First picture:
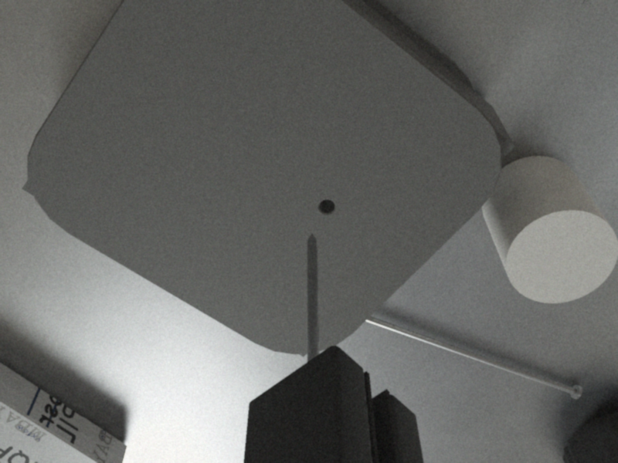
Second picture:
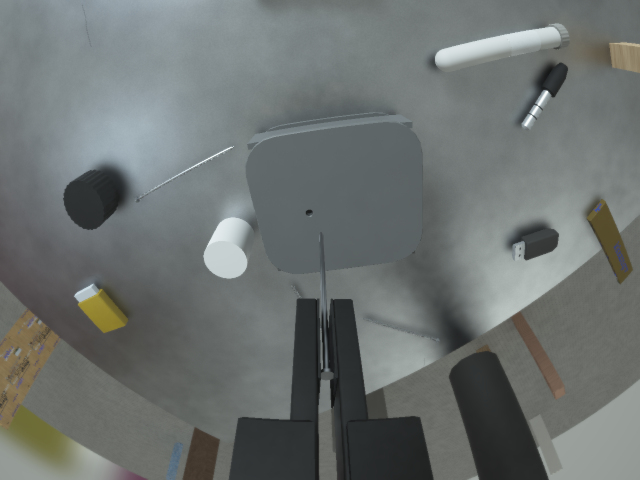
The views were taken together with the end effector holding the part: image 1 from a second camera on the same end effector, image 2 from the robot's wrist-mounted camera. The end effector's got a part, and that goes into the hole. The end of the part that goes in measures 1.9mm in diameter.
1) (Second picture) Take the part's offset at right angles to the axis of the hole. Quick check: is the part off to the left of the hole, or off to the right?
It's off to the right.
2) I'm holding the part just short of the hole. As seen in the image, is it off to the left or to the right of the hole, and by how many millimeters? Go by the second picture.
To the right, 5 mm
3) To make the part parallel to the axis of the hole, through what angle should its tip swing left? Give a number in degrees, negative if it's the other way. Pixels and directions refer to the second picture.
0
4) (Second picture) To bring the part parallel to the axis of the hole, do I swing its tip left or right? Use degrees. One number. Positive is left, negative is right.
0
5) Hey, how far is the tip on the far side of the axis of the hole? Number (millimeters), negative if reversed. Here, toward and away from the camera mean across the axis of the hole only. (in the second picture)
1
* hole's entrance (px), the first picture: [327, 206]
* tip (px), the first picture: [312, 234]
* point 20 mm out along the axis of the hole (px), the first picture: [329, 255]
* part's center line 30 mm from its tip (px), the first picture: [313, 328]
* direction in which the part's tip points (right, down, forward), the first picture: [0.00, -0.51, 0.86]
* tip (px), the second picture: [321, 232]
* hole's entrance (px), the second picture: [309, 213]
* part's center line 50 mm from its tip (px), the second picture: [324, 307]
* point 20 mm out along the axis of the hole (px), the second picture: [308, 232]
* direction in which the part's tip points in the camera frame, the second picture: [0.00, -0.51, 0.86]
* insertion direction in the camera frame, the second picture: [0.00, -0.51, 0.86]
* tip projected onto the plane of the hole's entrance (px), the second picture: [320, 213]
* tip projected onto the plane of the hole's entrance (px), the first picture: [311, 189]
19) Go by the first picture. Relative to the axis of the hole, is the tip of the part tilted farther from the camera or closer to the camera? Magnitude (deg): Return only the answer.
0°
